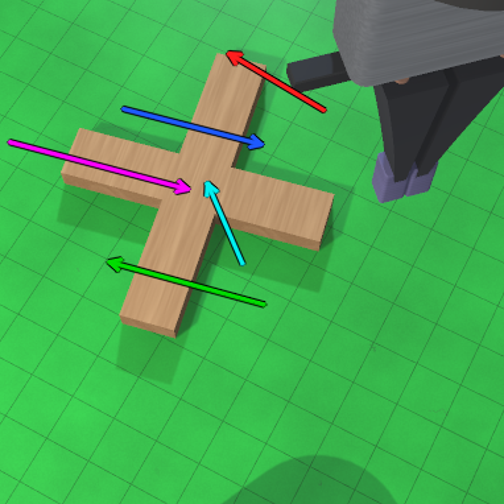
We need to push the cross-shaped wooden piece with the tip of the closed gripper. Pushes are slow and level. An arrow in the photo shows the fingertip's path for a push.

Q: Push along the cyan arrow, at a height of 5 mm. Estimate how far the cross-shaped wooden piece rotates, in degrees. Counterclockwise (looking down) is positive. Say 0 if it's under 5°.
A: 8
